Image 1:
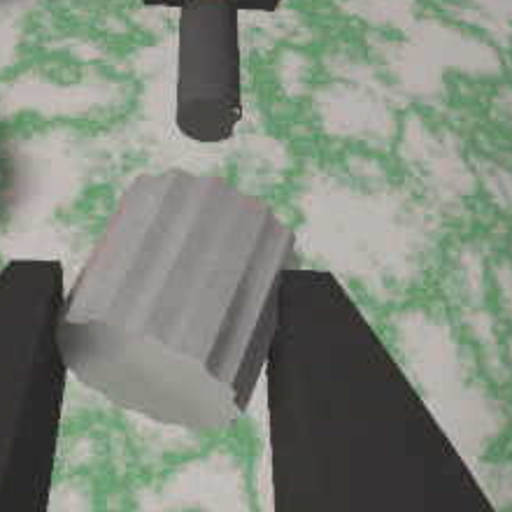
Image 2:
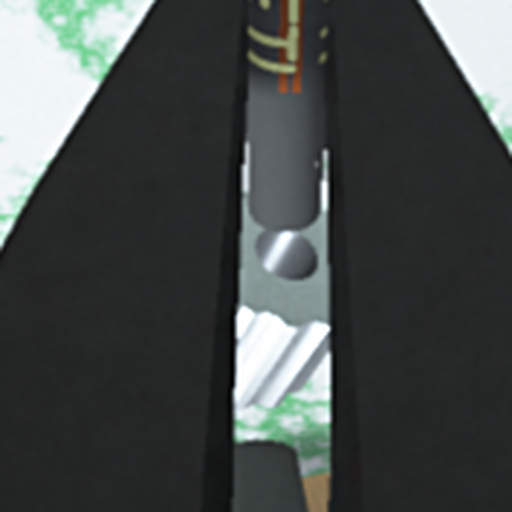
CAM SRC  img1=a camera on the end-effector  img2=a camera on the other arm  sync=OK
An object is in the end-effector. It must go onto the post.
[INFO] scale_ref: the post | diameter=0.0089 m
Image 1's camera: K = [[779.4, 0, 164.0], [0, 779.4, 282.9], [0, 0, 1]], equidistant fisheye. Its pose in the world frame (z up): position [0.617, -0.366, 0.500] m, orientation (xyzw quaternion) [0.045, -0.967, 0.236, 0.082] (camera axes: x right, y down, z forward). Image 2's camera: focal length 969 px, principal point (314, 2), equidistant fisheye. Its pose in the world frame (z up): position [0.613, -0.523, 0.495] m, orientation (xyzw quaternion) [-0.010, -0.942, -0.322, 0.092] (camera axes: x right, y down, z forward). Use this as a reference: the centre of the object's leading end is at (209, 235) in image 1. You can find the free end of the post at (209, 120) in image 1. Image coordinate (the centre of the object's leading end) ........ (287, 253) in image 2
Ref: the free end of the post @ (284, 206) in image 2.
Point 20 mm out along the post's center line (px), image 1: (208, 241)
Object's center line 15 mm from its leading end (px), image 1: (165, 330)
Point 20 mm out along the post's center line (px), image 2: (283, 308)
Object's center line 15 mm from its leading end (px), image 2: (251, 314)
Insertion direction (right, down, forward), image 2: [0.03, -0.83, -0.55]
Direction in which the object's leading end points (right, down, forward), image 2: [0.37, -0.77, -0.52]
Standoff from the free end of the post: 15 mm
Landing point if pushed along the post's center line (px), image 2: (288, 174)
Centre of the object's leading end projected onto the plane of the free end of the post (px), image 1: (209, 148)
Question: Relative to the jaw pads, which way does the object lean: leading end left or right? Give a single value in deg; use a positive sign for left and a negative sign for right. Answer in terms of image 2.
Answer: -20
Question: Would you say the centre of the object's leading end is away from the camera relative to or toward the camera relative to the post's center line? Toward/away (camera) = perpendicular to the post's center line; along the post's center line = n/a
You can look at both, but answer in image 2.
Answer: Away
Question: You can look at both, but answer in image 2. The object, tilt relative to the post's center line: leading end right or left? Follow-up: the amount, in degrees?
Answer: 20° right
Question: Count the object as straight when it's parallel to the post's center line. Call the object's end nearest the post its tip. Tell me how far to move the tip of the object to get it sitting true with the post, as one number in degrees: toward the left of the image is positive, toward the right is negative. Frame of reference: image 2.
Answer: 20°
